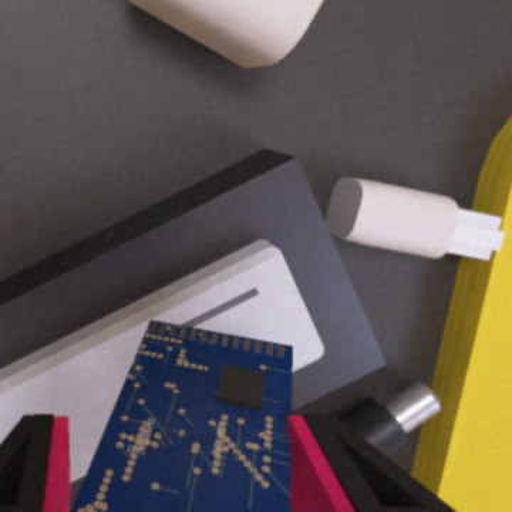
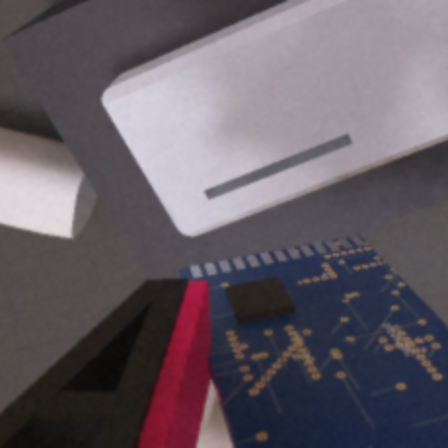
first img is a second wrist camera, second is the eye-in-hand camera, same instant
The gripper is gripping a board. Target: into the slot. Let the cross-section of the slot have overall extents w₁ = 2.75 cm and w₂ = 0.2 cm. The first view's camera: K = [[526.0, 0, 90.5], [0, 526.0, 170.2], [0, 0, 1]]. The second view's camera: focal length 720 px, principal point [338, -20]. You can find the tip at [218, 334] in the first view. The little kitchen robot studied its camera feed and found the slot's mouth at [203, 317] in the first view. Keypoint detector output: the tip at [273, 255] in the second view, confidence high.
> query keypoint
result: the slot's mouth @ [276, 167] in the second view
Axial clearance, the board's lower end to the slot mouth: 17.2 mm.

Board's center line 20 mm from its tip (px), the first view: [201, 411]
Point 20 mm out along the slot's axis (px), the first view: [233, 361]
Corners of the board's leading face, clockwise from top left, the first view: [150, 319], [293, 345], [292, 352], [150, 325]
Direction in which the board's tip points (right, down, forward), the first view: [0.35, -0.35, 0.87]
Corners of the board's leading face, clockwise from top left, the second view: [179, 267], [358, 234], [359, 244], [179, 278]
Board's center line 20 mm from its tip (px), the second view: [316, 324]
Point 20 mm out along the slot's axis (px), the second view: [255, 242]
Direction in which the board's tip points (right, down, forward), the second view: [-0.35, -0.06, 0.94]
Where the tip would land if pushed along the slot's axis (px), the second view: [289, 190]
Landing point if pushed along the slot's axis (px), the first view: [195, 300]
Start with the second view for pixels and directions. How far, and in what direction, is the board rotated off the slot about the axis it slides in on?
26 degrees clockwise
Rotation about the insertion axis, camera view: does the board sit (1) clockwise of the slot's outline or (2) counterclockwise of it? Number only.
1
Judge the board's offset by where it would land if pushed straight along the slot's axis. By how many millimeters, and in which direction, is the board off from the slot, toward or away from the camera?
3.6 mm away from the camera
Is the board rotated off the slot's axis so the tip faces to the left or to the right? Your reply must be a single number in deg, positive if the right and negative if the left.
-20
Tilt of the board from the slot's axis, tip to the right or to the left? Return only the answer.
Left
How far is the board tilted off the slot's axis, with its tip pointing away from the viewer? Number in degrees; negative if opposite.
19
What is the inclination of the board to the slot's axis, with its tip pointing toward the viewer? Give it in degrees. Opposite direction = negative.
-19
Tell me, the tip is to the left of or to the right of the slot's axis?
Right
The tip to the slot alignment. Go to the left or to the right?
Left
